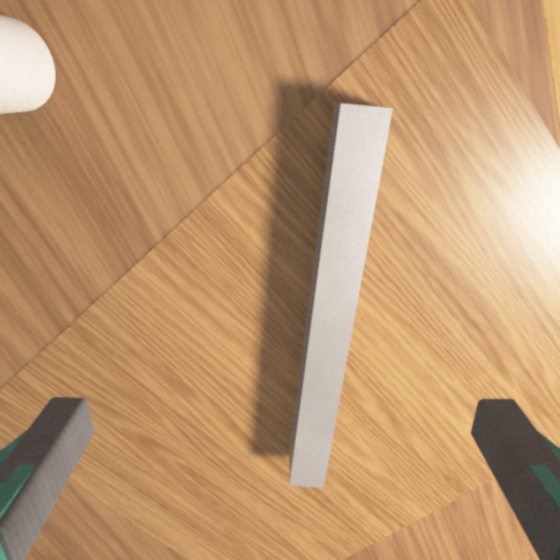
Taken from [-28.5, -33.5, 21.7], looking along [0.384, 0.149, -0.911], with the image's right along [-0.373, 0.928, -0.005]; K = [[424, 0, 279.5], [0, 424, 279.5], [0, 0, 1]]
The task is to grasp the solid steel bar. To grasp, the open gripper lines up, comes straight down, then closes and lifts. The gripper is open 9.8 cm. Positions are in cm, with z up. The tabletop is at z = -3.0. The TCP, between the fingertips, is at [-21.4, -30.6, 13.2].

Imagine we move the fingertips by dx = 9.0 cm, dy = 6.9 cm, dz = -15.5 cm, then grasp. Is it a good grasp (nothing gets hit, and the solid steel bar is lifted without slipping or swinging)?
No

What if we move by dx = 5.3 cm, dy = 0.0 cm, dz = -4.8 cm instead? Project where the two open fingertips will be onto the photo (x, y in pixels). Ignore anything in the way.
[114, 425] and [353, 426]

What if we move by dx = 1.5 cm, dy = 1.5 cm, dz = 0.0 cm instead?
[136, 470] and [491, 472]

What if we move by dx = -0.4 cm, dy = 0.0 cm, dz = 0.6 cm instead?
[84, 420] and [493, 421]

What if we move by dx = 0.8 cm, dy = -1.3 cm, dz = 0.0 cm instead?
[37, 422] and [414, 423]

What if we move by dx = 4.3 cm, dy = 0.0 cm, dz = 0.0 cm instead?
[62, 519] and [393, 520]

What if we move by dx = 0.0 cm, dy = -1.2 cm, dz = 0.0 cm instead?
[42, 400] and [430, 401]

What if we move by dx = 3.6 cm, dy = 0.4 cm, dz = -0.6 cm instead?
[89, 491] and [410, 492]
